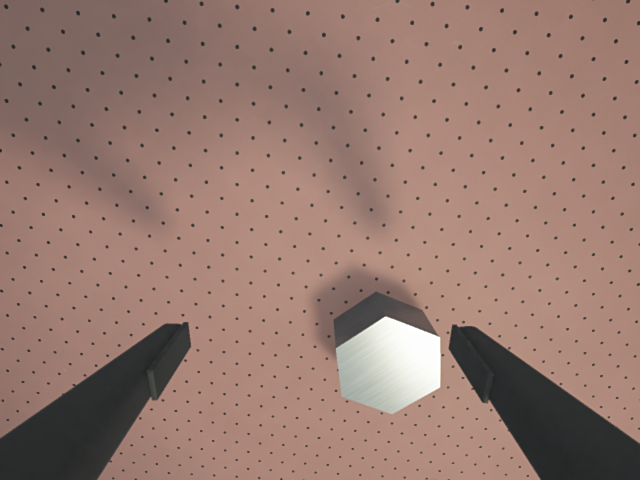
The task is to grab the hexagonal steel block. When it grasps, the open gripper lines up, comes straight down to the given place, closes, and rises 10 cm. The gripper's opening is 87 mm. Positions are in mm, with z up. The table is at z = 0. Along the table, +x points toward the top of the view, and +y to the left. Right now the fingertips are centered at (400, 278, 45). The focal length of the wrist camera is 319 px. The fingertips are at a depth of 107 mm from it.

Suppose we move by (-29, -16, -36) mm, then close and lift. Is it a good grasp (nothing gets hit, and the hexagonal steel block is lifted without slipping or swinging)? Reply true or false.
true

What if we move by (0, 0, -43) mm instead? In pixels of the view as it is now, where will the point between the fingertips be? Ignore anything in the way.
(319, 281)

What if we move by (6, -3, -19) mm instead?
(329, 294)

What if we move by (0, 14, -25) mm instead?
(285, 300)

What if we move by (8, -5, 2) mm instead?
(334, 317)
